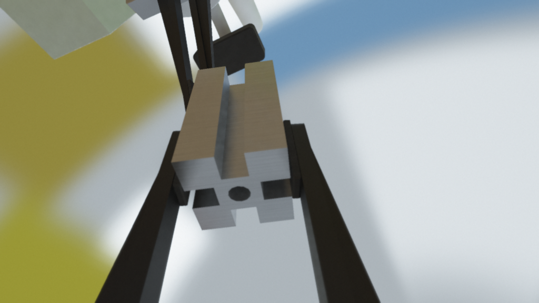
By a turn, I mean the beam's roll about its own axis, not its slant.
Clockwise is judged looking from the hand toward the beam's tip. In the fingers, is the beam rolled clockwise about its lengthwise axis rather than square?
No
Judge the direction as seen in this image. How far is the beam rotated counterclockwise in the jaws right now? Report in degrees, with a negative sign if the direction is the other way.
+5
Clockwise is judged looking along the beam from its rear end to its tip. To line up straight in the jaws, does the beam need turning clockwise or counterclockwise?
Clockwise
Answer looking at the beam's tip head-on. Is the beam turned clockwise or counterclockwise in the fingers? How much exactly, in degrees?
5 degrees clockwise
